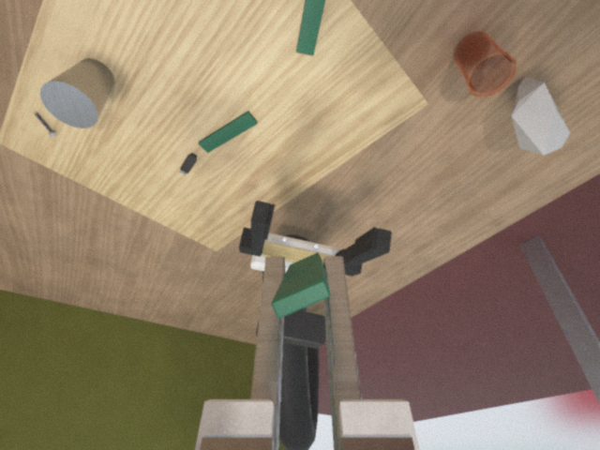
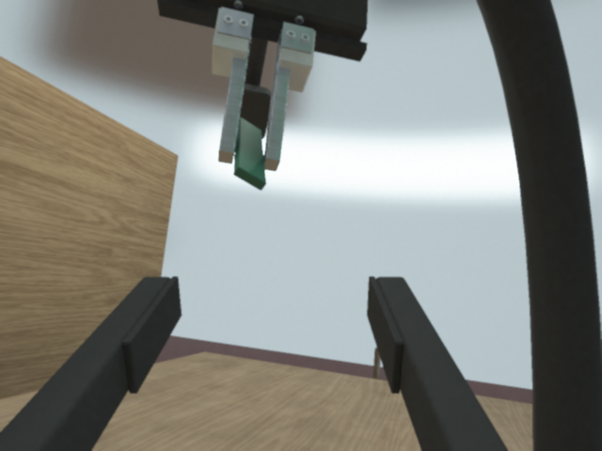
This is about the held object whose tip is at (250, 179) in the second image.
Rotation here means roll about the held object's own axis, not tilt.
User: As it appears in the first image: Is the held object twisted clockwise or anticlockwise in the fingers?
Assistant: anticlockwise
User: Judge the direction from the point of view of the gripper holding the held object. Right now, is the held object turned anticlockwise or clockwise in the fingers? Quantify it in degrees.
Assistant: anticlockwise, 24 degrees
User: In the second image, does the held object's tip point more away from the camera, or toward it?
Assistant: toward
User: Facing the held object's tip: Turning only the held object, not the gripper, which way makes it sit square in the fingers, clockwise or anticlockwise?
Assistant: anticlockwise
